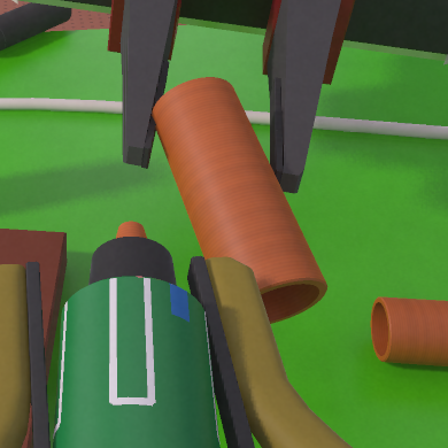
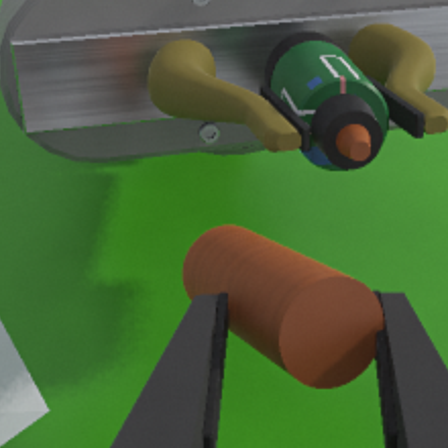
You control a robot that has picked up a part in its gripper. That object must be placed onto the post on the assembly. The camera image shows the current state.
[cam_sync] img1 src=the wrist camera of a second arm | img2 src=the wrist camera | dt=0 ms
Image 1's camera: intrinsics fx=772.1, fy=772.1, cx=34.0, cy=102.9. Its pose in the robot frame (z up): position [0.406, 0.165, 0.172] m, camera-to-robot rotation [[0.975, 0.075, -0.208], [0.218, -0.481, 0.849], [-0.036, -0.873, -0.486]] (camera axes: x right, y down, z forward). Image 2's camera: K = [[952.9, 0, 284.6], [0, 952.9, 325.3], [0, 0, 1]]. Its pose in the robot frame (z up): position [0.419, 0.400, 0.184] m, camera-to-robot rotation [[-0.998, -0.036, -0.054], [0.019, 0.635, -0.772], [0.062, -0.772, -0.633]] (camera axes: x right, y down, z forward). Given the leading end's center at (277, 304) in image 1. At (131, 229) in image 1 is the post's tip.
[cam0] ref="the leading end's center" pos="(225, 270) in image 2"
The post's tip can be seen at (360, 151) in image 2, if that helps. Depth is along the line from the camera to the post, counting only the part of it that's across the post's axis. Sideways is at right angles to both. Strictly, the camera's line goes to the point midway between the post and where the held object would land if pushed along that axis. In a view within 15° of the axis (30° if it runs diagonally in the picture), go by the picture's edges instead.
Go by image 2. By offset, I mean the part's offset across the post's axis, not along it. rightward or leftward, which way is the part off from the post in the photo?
leftward
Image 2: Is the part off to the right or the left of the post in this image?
The left
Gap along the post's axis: 3.1 mm
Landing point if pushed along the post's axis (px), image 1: (280, 321)
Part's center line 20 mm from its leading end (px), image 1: (233, 199)
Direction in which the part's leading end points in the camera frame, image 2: [-0.42, -0.26, 0.87]
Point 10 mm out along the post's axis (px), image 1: (130, 179)
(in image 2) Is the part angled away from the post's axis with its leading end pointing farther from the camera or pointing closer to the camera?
Farther
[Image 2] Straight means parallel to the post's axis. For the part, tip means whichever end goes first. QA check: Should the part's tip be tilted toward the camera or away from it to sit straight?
The tip should be tilted 5° toward the camera.
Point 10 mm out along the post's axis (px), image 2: (374, 170)
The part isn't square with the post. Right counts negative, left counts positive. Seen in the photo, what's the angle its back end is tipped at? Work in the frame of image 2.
-19°
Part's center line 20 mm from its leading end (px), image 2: (271, 297)
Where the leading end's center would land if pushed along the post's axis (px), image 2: (224, 263)
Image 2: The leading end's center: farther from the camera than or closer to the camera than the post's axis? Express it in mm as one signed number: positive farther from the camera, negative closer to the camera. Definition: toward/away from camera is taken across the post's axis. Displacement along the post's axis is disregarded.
9.0
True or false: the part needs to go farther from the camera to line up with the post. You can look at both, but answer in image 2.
False
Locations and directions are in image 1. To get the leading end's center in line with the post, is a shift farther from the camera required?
No
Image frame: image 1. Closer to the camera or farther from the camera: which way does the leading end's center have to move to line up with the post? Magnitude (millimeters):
24.1 mm closer
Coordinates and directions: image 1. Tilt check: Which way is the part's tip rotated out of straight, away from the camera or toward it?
The tip is rotated 14° away from the camera.
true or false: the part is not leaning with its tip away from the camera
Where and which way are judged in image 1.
false
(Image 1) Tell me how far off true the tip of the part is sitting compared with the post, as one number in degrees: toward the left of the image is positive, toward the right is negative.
-13°
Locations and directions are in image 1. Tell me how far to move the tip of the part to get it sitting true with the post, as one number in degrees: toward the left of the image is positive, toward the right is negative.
13°
